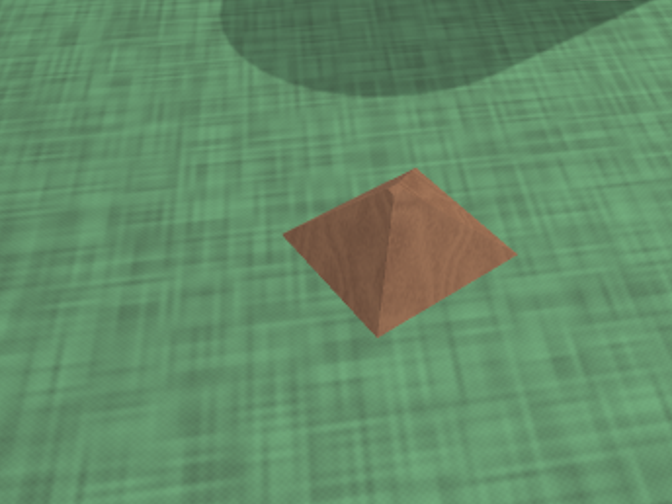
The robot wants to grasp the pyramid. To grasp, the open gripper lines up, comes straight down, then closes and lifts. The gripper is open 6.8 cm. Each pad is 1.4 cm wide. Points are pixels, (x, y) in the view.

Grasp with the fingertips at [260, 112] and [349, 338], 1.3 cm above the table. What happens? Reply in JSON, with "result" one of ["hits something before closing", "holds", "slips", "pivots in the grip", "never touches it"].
{"result": "never touches it"}
